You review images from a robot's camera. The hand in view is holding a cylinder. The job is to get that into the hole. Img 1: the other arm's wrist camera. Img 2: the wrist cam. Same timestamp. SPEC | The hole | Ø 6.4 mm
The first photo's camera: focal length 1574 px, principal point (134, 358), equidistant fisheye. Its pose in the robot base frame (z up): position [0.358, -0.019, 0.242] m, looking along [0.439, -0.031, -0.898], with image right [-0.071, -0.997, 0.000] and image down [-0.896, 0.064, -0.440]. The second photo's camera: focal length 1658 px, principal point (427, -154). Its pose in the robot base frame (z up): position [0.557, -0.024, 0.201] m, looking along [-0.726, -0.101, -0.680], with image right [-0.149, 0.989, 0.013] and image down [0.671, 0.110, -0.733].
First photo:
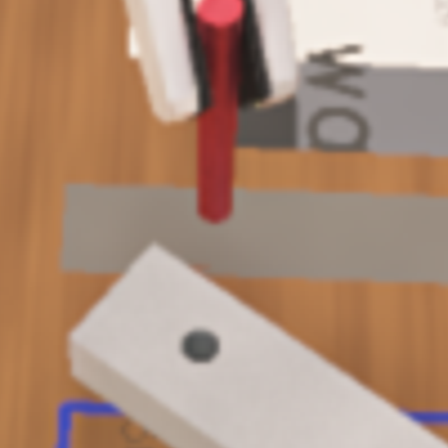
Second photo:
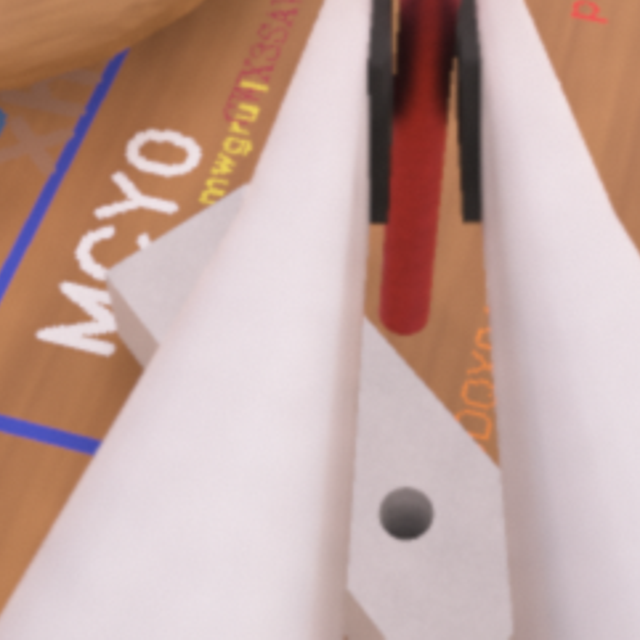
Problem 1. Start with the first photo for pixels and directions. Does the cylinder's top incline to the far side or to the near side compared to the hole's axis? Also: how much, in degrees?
3 deg to the near side
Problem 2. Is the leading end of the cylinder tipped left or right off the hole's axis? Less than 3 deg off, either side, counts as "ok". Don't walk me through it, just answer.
ok
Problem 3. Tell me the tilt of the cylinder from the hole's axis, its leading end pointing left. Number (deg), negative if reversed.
-2
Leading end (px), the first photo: (214, 207)
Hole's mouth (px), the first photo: (200, 346)
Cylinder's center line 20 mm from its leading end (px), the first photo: (216, 132)
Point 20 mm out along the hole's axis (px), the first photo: (205, 286)
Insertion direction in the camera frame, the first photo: [0.00, 0.44, 0.90]
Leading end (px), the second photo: (404, 313)
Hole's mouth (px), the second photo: (406, 513)
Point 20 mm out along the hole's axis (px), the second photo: (406, 427)
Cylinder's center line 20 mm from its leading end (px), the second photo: (414, 185)
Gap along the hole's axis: 43 mm
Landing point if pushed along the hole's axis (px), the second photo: (402, 513)
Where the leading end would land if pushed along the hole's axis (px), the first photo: (202, 345)
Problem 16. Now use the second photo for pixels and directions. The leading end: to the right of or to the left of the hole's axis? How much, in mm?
0 mm
